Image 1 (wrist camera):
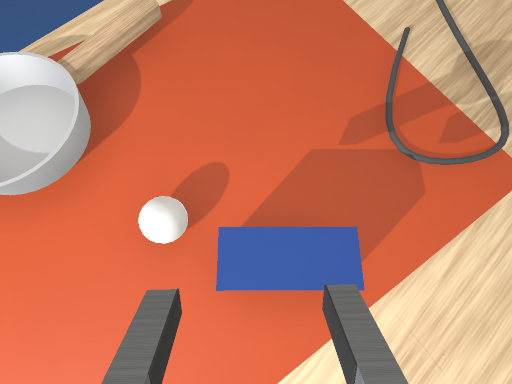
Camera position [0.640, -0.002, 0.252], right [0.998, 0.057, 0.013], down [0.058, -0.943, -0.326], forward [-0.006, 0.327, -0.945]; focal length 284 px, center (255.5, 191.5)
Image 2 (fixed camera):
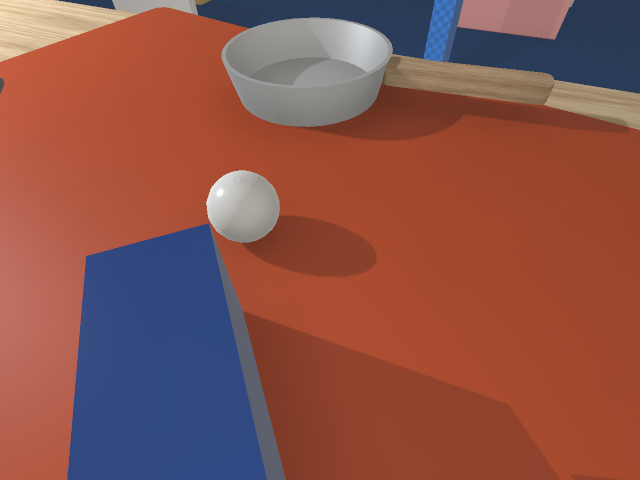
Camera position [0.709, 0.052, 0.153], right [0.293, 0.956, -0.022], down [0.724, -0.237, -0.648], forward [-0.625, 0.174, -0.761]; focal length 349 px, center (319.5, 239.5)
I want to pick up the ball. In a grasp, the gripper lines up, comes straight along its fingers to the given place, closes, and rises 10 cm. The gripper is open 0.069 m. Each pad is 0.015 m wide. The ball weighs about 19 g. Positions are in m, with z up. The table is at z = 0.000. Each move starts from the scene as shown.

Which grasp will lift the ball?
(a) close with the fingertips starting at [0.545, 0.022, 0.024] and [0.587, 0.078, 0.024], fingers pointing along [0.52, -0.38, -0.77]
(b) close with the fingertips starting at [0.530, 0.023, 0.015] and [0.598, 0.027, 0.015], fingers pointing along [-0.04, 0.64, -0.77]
(a)
